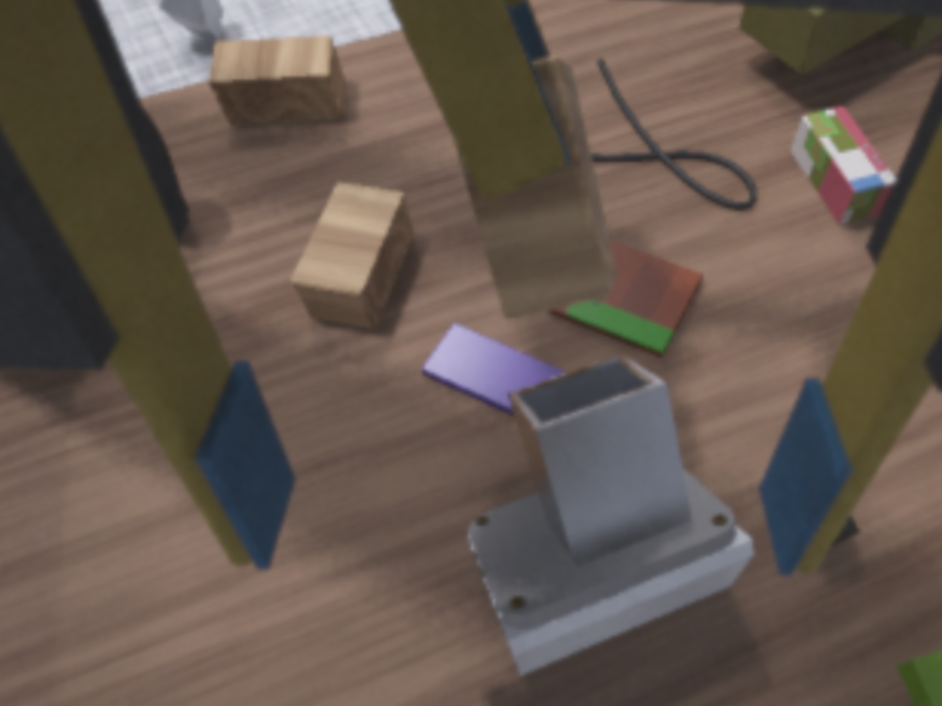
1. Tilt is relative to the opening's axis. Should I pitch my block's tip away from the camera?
Yes.
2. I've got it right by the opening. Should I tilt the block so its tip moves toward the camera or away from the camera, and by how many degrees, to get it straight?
Tip away from the camera, 5°
